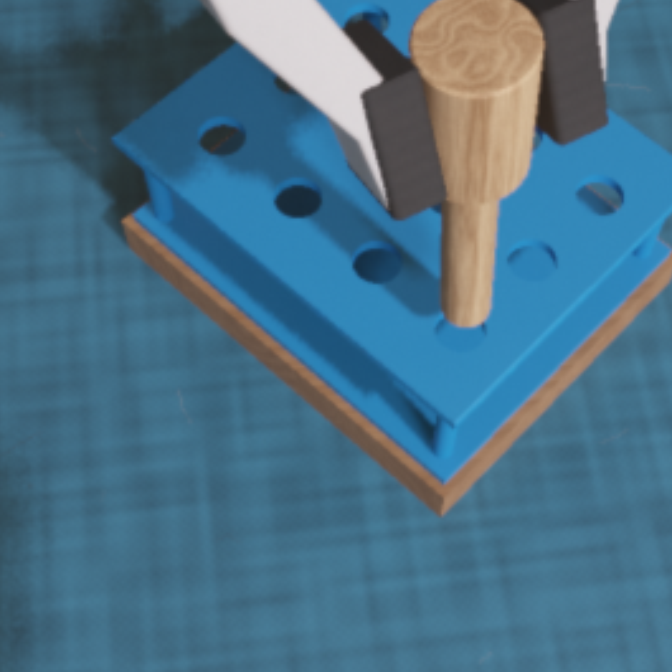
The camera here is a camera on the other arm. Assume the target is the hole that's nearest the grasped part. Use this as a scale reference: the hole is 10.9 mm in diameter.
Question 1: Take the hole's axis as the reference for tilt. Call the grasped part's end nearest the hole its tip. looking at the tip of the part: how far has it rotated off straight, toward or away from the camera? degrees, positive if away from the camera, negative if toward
+3°

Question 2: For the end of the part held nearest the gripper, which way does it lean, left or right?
left

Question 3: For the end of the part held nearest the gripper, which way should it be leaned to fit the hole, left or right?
right

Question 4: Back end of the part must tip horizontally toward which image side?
Right
